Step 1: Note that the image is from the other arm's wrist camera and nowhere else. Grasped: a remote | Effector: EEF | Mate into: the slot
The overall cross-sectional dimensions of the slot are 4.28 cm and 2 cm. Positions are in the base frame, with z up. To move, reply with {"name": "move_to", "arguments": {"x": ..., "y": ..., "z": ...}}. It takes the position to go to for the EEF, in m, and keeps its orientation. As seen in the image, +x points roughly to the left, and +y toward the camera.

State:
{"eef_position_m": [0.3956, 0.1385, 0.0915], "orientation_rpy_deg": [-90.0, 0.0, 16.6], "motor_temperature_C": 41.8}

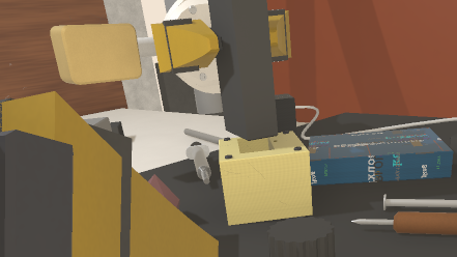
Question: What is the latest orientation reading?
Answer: [-90.0, 0.0, 16.6]
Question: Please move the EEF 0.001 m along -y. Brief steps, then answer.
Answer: Now at [0.3956, 0.1385, 0.0915]
Move by [0.0000, -0.0010, 0.0000]
x: 0.3956 + 0.0000 = 0.3956
y: 0.1385 - 0.0010 = 0.1375
z: 0.0915 + 0.0000 = 0.0915
=> {"name": "move_to", "arguments": {"x": 0.3956, "y": 0.1375, "z": 0.0915}}
